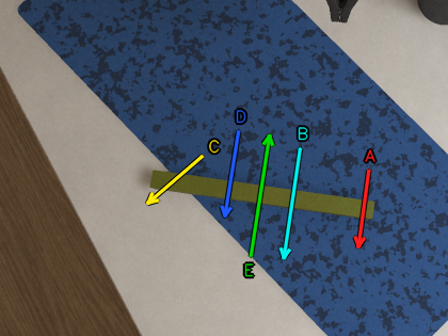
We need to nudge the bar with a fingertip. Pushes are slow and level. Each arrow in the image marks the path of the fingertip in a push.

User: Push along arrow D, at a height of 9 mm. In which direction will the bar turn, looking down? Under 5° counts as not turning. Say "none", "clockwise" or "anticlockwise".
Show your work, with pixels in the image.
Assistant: The push goes from [238, 131] to [224, 215].
In the image, it goes mostly down.
The center of mass is at [263, 195].
The push's line passes left of the center of mass.
Pushing down, left of the center of mass, turns it counterclockwise.
Answer: anticlockwise
